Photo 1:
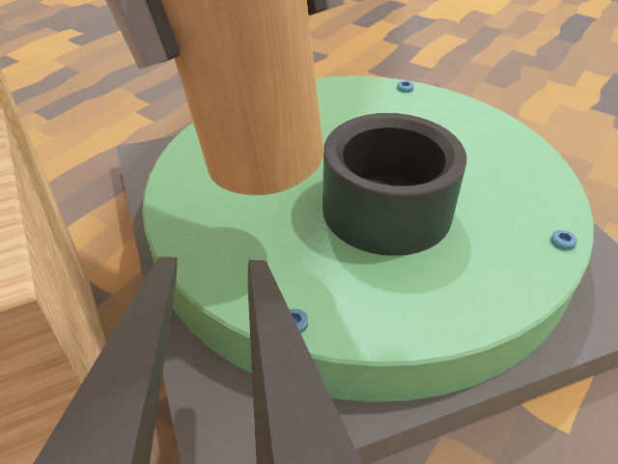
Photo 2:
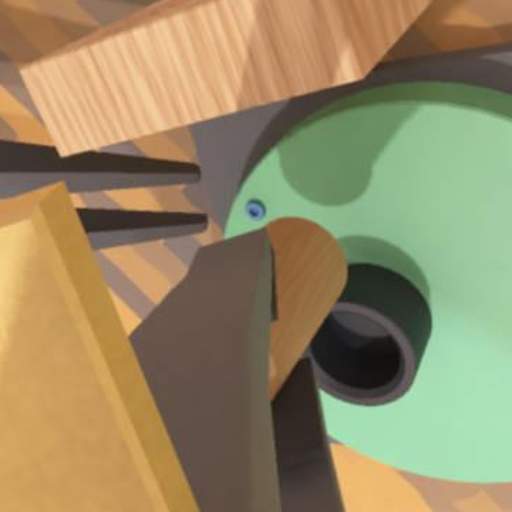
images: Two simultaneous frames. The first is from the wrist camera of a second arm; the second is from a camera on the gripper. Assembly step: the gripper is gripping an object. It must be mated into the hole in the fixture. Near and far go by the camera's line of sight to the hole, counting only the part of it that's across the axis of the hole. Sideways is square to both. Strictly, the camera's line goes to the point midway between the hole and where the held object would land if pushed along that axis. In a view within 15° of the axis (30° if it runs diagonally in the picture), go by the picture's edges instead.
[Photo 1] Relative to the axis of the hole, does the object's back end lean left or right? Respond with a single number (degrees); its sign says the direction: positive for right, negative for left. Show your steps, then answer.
Tip at (266, 162)
30 mm back along its center line: (241, 38)
If it were straight, that would be at (258, 38)
The difference has a component of 16.8 px left
At about 5.03 px/mm, that's 16.8 / 5.03 = 3.3 mm
Its back end leans asin(3.3 / 30) = 6° that way, so its tip points right
So: -6
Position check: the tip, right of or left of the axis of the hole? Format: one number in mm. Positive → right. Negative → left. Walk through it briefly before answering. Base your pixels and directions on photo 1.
Tip at (266, 162), hole at (394, 149)
Gap along the axis ≈ 8.1 mm
Pushed straight in, it lands at (268, 189)
Its miss has a component of 124.5 px left
Scale that way ≈ 3.89 px/mm
Offset = 124.5 / 3.89 = 32.0 mm
So: -32.0
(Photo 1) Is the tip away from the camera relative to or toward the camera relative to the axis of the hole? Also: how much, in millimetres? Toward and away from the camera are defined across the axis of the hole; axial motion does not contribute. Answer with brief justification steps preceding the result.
Photo 1: tip at (266, 162), hole at (394, 149)
Photo 2: tip at (299, 262), hole at (351, 356)
Let g be the gap along the axis, d the offset away from photo 1's camera, and s the offset to the right in photo 1
s ≈ -32.0 mm
In photo 1 it looks -6.1 mm out along the axis: 0.83 g + 0.56 d + 0.07 s = -6.1
In photo 2 it looks -23.3 mm across the axis (right is positive): 0.99 d + 0.15 s = -23.3
Solving: g = 8.0 mm, d = -18.7 mm
So: toward, 18.7 mm
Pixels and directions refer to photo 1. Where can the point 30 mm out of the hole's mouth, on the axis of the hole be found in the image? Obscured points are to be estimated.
(408, 41)
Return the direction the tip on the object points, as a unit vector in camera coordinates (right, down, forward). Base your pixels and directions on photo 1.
[0.11, 0.72, 0.68]
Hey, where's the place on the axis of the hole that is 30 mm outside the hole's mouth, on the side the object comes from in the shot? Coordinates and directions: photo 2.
(318, 425)
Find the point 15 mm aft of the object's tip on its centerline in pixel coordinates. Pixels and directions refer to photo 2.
(279, 286)
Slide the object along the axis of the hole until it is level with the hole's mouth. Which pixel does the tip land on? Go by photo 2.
(309, 247)
